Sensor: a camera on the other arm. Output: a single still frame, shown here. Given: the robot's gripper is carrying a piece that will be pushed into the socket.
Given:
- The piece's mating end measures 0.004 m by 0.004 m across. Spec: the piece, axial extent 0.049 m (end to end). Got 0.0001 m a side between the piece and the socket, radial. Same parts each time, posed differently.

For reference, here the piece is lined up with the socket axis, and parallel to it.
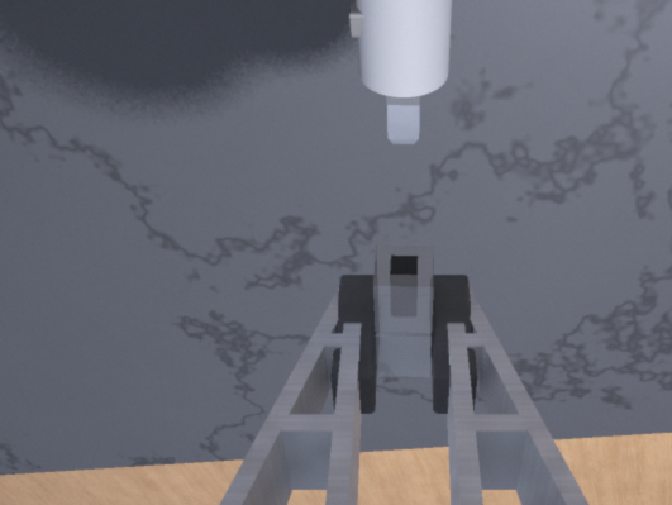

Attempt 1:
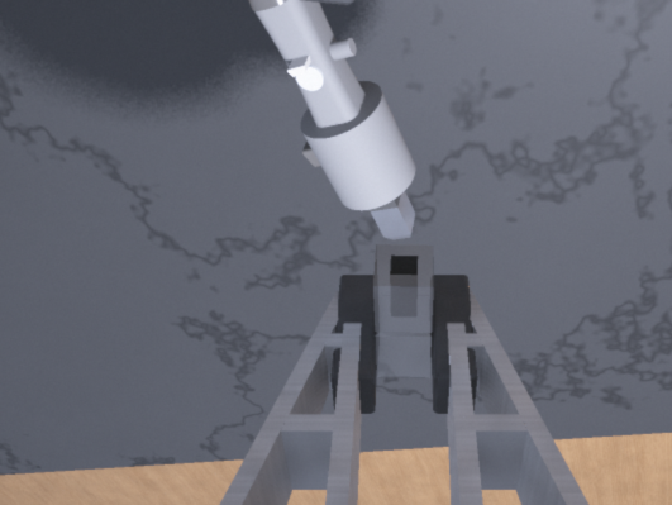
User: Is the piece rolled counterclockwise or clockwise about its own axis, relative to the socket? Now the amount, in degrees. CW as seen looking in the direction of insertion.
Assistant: 9° clockwise

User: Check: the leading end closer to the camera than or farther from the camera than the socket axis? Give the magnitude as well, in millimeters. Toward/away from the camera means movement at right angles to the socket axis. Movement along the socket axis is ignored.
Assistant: 3.4 mm closer

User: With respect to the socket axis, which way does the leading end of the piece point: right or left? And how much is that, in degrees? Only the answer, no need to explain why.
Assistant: 21° right

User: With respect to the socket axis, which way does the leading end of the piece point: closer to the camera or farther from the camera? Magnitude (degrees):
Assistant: 1° closer

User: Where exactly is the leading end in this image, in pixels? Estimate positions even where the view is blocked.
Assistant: [403, 232]

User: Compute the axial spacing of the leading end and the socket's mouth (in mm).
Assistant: 9.9
